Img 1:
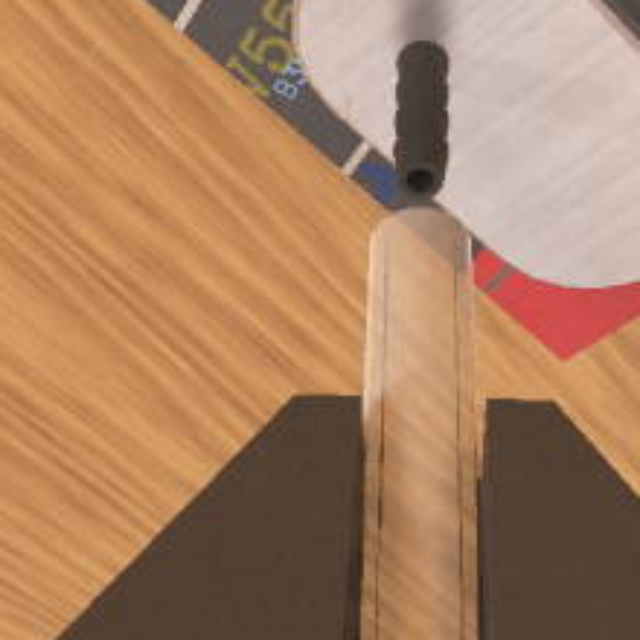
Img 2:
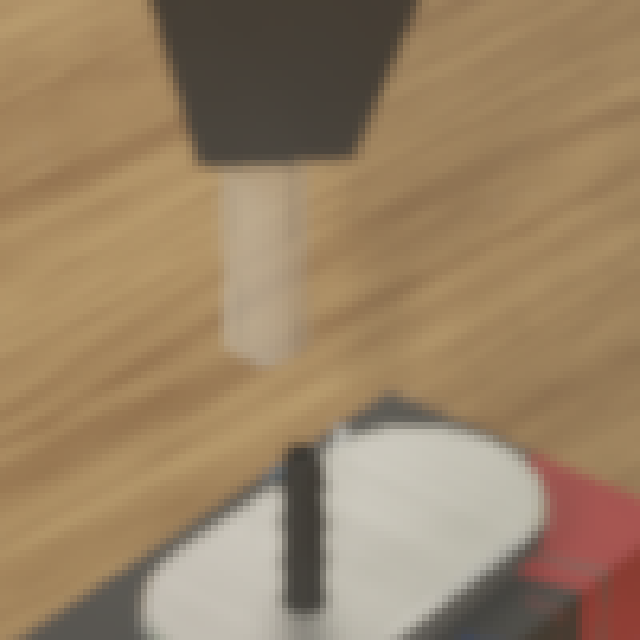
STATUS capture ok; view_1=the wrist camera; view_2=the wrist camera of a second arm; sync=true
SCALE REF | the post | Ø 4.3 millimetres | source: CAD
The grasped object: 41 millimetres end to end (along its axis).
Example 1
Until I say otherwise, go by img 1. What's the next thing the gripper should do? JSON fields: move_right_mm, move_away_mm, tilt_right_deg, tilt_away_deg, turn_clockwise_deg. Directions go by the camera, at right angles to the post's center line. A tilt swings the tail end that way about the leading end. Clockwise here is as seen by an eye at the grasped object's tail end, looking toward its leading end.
{"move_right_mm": -0.1, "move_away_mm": 2.8, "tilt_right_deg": -1, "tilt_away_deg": 0, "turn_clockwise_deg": 0}
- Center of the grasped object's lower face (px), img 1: (420,244)
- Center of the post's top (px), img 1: (420,181)
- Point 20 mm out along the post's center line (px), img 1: (416,374)
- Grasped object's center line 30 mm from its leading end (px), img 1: (419,603)
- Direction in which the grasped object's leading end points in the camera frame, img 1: [0.01, -0.72, 0.69]
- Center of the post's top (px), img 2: (303,452)
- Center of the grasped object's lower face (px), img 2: (267,344)
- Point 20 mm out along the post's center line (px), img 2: (301,239)
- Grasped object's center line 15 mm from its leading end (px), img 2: (263,177)
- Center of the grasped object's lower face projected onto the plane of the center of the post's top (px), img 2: (269,454)
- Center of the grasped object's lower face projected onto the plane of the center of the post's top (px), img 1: (422,149)
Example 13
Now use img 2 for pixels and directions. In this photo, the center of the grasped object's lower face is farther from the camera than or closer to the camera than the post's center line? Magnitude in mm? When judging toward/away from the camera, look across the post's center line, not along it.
Closer, 0.3 mm
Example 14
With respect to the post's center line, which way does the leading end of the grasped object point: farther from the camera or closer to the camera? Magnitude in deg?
Closer, 1 degree
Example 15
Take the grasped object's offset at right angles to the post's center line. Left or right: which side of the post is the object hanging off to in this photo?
left
